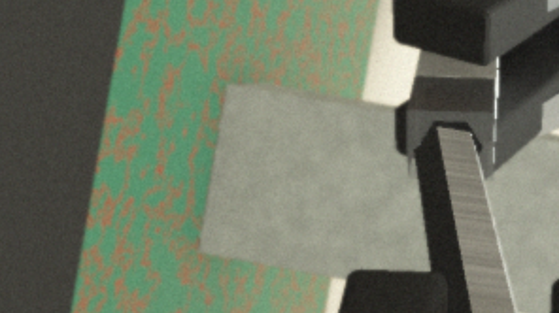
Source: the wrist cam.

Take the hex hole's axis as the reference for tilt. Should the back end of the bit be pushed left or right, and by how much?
Left, 10°

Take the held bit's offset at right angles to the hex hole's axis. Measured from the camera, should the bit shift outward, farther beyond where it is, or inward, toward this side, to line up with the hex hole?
Outward

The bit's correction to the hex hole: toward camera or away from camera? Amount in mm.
Away from camera, 6 mm.

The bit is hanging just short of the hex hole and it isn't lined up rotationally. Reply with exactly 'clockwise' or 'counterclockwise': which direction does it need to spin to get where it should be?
counterclockwise

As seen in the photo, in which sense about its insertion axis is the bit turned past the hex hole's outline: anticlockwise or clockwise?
clockwise
